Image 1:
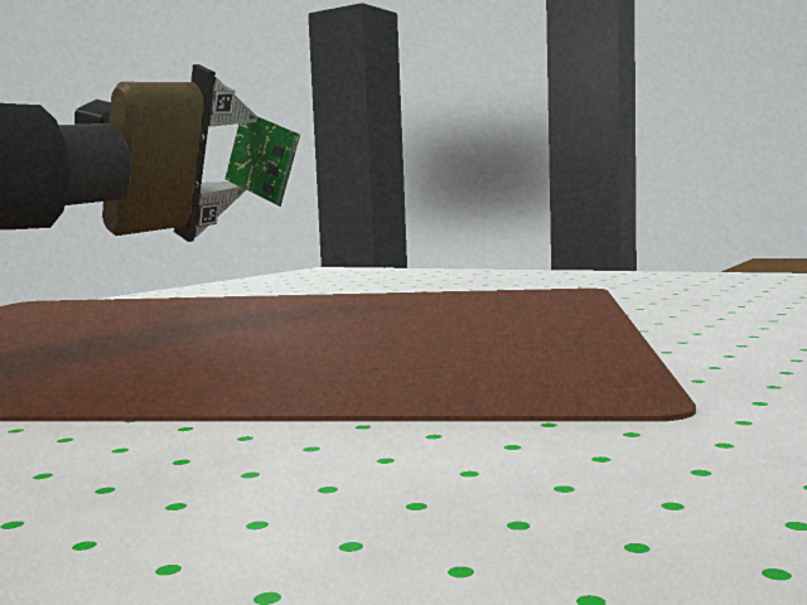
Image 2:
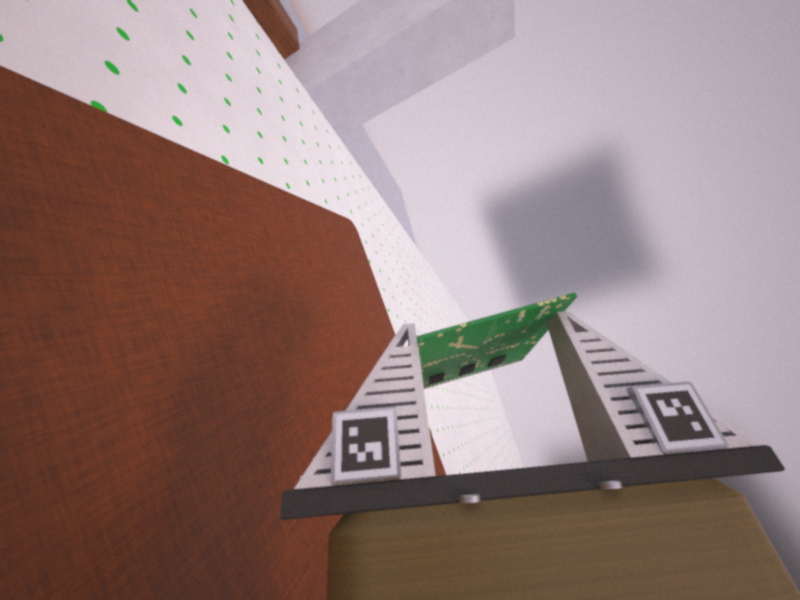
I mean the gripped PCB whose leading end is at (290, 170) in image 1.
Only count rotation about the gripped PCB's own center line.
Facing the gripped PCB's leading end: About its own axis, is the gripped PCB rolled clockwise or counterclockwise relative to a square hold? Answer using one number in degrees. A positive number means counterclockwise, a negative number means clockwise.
-11

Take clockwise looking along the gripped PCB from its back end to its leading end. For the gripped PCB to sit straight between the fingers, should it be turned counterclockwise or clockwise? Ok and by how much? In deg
clockwise, 11°

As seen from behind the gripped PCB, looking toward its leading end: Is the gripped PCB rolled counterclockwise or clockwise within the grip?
counterclockwise

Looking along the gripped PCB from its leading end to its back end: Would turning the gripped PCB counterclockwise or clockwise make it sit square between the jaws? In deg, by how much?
counterclockwise, 11°
